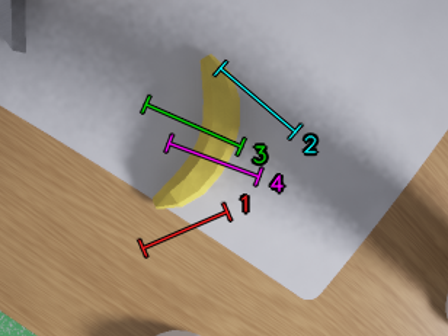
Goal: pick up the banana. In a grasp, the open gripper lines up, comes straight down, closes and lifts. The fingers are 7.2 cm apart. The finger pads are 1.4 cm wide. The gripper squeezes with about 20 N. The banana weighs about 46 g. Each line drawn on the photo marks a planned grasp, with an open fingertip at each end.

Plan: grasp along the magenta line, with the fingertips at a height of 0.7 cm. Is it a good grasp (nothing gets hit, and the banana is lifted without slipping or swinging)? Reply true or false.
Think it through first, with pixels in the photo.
Open fingertips: (169, 143) and (258, 176)
Way in: clear.
The fingers overlap it by 1.7 cm from their tips.
Width at the pads: 2.7 cm
Once gripped, the pads press on it about 5° from head-on.
Weight: about 46 g
Center of mass: (207, 141), 1.5 cm horizontally from the middle of where it's gripped
The pads can hold that.
Answer: true
